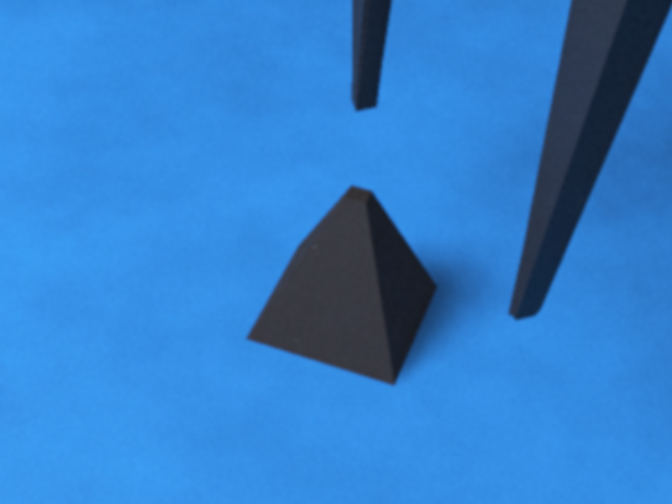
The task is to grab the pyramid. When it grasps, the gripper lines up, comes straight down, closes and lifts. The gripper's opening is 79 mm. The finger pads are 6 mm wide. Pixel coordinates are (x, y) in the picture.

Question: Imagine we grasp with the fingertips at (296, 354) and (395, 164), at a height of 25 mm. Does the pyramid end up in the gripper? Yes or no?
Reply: Yes
